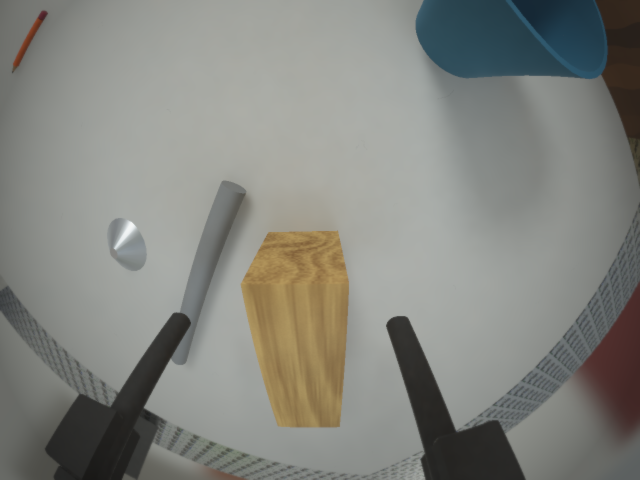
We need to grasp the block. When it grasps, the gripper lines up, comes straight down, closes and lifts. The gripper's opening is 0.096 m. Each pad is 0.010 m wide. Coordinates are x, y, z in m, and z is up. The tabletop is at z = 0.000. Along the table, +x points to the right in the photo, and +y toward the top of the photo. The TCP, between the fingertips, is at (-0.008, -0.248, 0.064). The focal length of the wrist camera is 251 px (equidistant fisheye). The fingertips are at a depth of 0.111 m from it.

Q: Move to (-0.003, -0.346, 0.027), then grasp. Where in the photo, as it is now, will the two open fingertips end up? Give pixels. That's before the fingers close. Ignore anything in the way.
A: (248, 381) and (363, 382)

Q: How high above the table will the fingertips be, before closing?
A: 0.027 m

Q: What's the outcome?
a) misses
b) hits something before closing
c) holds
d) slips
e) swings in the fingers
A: c
